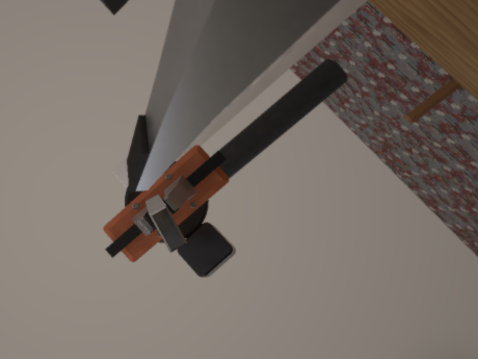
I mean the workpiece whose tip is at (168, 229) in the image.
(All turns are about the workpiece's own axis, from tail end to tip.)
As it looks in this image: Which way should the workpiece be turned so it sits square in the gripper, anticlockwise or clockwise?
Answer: anticlockwise
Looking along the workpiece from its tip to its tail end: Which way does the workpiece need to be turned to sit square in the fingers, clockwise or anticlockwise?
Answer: anticlockwise
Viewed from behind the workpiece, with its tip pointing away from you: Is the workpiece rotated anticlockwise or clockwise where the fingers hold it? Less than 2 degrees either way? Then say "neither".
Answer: anticlockwise
